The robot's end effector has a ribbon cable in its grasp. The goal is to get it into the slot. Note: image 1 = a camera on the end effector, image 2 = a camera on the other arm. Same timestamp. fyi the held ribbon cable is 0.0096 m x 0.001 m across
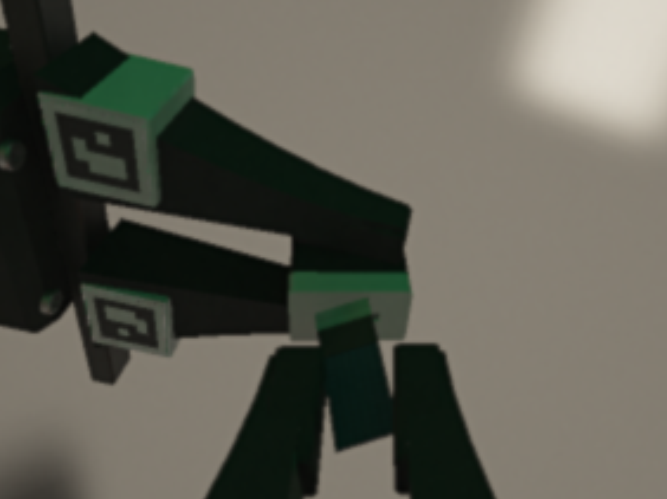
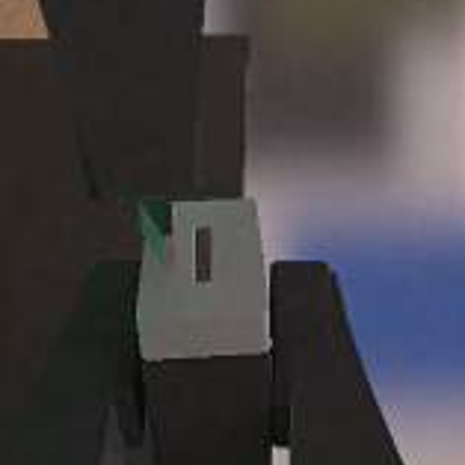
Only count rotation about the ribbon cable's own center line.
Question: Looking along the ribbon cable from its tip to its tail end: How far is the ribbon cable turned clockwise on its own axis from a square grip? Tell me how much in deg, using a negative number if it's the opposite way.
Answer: 12
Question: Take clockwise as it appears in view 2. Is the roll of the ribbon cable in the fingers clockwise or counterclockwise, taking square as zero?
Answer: Counterclockwise
